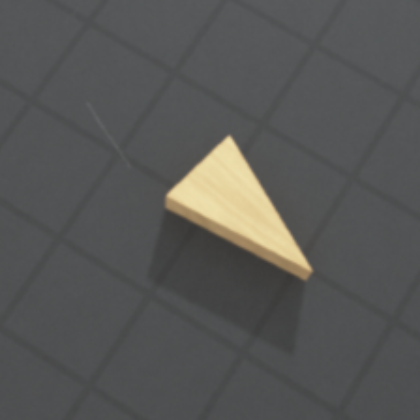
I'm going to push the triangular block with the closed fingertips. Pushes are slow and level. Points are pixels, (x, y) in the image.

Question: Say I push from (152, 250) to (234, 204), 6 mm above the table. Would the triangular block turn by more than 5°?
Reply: Yes.
